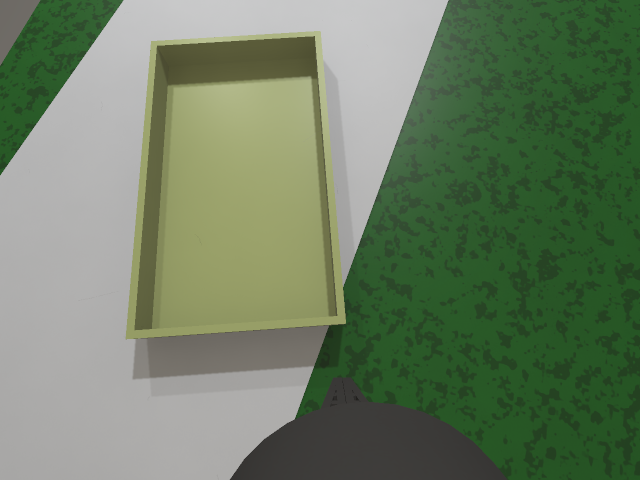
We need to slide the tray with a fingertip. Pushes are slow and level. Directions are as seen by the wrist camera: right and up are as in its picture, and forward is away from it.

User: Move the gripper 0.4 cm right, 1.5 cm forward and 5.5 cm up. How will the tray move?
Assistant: It slides, and turns counterclockwise by about 10° (seen from above).
